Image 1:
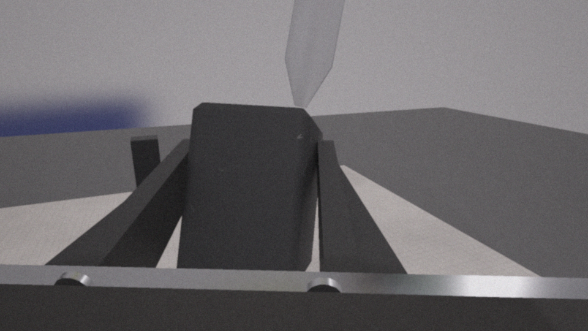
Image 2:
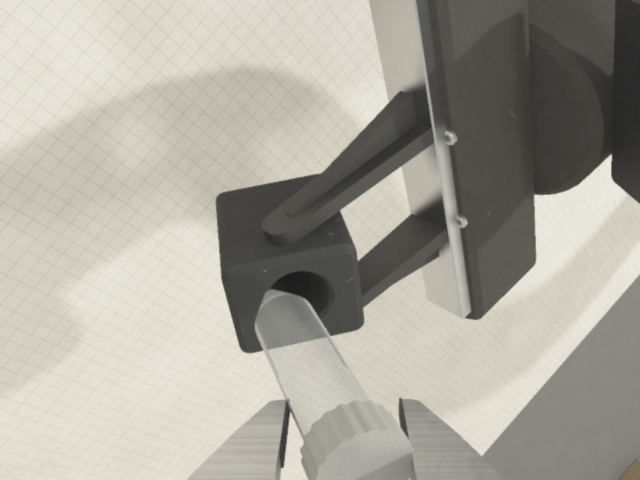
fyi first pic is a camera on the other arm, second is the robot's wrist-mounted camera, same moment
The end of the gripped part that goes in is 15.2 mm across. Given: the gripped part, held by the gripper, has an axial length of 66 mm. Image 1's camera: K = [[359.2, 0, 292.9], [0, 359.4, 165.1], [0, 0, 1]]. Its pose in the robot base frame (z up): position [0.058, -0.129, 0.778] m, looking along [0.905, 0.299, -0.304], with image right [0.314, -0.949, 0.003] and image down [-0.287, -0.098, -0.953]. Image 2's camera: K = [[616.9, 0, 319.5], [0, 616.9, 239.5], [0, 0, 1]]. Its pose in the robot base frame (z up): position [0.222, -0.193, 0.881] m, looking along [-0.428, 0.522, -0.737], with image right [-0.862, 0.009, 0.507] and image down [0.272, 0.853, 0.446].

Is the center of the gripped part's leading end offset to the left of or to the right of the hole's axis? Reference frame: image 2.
Left
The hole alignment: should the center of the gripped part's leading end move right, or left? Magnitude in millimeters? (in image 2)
Right, 7.3 mm
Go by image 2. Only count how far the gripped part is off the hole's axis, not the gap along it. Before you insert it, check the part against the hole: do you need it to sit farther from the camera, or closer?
Farther
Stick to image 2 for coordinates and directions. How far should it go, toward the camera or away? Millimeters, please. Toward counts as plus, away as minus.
-7.3 mm
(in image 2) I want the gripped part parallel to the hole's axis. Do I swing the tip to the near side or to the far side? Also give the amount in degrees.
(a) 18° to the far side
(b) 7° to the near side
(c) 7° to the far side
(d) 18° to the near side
b
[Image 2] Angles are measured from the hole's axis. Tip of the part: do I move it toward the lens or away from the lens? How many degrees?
Toward the lens, 7°
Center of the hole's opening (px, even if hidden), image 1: x=271, y=116
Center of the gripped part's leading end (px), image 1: x=300, y=106
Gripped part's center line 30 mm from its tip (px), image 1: x=318, y=9
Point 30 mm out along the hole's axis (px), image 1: x=281, y=19
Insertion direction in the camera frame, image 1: [-0.09, 0.99, -0.04]
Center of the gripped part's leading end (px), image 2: x=271, y=295
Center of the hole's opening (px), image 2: x=299, y=299
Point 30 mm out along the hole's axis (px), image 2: x=317, y=375
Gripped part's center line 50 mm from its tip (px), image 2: x=334, y=415
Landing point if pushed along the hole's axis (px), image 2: x=269, y=284
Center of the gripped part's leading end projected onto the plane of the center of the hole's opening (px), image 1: x=299, y=122
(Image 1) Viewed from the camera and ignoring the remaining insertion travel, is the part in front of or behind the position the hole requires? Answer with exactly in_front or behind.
behind
